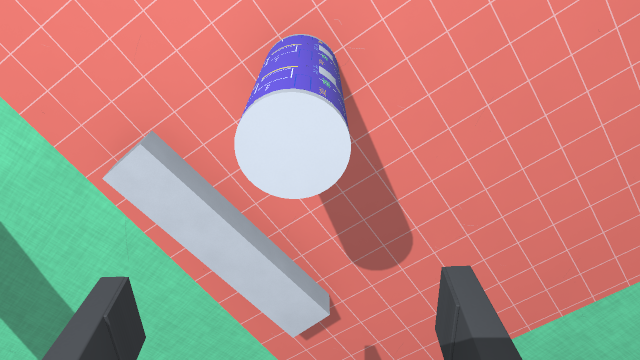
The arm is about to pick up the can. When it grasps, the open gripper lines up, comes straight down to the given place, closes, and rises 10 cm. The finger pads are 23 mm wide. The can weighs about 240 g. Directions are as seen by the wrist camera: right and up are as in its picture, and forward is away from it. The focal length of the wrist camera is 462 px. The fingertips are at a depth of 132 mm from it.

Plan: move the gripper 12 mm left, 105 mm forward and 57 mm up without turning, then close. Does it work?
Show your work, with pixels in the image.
Open fingertips: [195, 140] and [362, 134]
Their height above the table: 106 mm
Way in: clear.
The fingers overlap it by 28 mm from their tips.
Width at the pads: 53 mm
Once gripped, the pads press on it head-on.
Weight: about 240 g
Center of mass: [298, 102], 6 mm horizontally from the middle of where it's gripped
The pads can hold that.
Answer: Yes
